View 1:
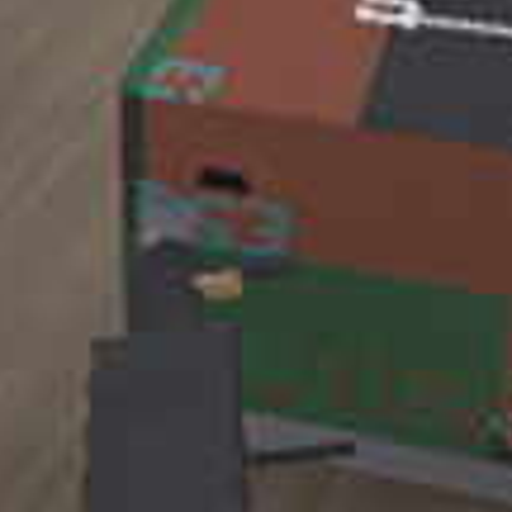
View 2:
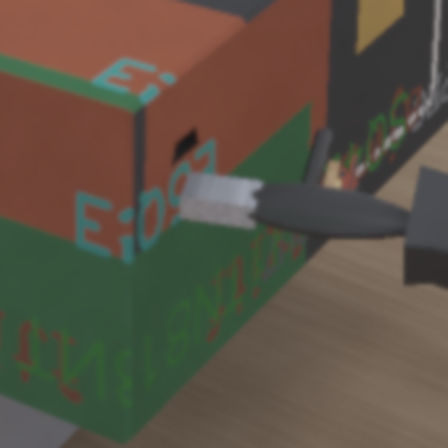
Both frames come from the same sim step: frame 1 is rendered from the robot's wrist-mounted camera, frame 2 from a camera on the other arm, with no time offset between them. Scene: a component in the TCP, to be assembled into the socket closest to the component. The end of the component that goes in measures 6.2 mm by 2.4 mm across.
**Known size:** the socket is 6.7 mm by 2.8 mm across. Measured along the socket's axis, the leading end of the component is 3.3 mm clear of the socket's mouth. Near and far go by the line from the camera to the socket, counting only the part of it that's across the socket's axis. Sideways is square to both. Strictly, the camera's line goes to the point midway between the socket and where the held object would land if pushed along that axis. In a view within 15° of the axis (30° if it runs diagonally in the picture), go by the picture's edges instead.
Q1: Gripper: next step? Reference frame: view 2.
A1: Tilt the component's tail end 10° down in the image and 14° closer to the camera, pivoting on its tip. Turn it 10° clockwise, as seen from its tail end. Move the component 5 mm up in the image and 3 mm farther from the camera. Then slide it straight in.
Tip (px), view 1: (165, 205)
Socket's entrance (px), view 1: (223, 180)
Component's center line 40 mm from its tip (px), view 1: (165, 467)
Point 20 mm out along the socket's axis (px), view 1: (172, 287)
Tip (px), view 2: (185, 192)
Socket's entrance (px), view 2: (185, 145)
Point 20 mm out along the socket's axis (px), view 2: (343, 193)
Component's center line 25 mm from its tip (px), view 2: (408, 223)
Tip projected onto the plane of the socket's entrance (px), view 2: (160, 184)
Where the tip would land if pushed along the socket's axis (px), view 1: (174, 189)
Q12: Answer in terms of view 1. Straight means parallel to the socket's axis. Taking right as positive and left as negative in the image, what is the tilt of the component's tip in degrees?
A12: -15°
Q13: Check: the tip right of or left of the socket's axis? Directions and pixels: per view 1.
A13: Left
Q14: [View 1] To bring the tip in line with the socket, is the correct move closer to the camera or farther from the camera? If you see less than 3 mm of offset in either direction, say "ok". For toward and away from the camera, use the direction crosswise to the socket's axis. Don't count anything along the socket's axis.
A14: Closer
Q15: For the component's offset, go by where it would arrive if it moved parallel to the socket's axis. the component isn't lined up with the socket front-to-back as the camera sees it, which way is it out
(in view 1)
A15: back, away from the camera
